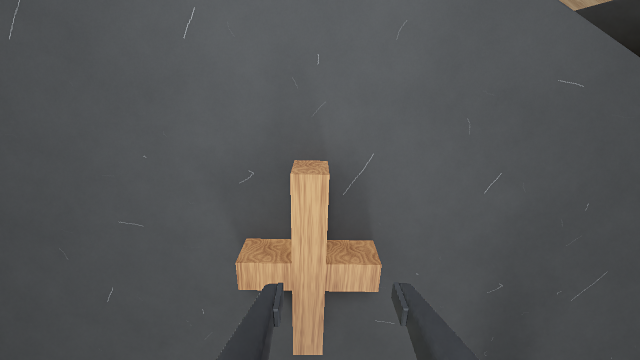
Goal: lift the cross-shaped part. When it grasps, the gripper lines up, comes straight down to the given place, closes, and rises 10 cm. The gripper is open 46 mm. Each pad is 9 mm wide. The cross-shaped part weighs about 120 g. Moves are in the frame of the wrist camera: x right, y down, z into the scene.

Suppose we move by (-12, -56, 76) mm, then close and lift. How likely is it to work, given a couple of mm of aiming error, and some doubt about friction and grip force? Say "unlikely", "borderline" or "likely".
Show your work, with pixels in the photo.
Open fingertips: (281, 166) and (346, 166)
Their height above the table: 12 mm
Way in: clear.
The fingers overlap it by 20 mm from their tips.
Width at the pads: 24 mm
Once gripped, the pads press on it head-on.
Weight: about 120 g
Center of mass: (309, 264), 80 mm horizontally from the middle of where it's gripped
The pads can hold that.
Answer: likely
